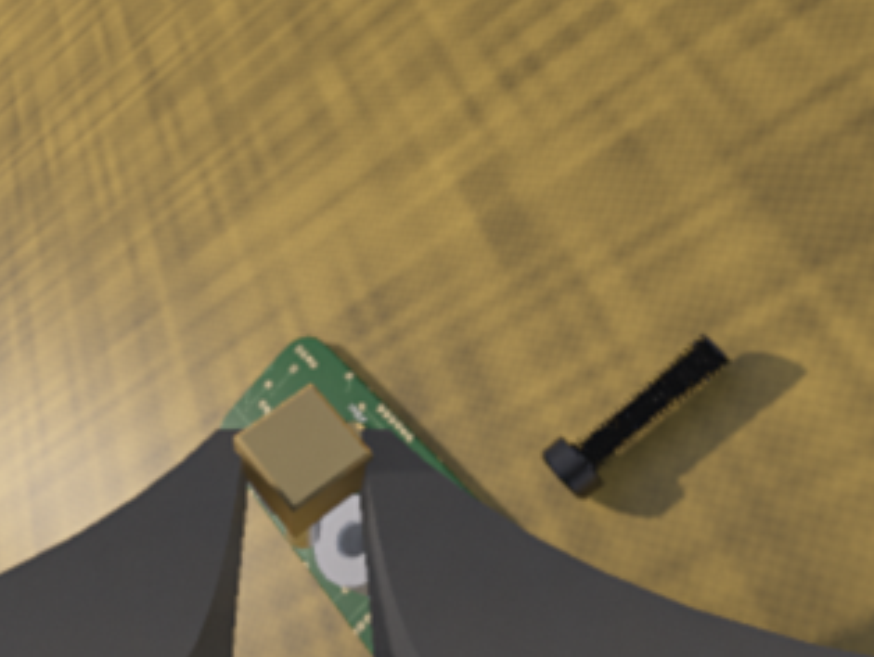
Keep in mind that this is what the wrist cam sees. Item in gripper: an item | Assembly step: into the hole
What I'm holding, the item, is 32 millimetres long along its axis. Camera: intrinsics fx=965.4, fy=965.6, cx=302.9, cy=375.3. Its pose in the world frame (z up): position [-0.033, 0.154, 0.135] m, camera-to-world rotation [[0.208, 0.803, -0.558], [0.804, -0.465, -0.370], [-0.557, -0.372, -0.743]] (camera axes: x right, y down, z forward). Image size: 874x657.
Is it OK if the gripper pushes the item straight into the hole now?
No. Swing the item's rear end 16° toward the bottom of the picture and 30° away from the viewer, pivoting on its tip. Shift the item 2.0 mm toward the top of the picture and 1.9 mm toward the viewer. Then guide it straight in.
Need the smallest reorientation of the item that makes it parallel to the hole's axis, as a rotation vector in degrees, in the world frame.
[33, -8, 0]
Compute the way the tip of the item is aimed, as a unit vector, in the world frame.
[-0.14, -0.54, -0.83]
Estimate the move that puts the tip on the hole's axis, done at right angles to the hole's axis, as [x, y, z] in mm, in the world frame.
[-0.1, 2.8, 0.0]
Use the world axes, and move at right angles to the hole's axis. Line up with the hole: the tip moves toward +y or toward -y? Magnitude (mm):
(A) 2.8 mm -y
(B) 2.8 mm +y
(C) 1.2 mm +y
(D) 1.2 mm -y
B
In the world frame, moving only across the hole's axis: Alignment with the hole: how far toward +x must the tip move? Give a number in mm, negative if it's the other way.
-0.1
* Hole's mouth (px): (353, 539)
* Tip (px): (302, 531)
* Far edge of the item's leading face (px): (288, 522)
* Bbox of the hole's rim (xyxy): [338, 522, 368, 557]
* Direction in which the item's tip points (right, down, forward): [0.00, 0.45, 0.89]
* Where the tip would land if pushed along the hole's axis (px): (338, 547)
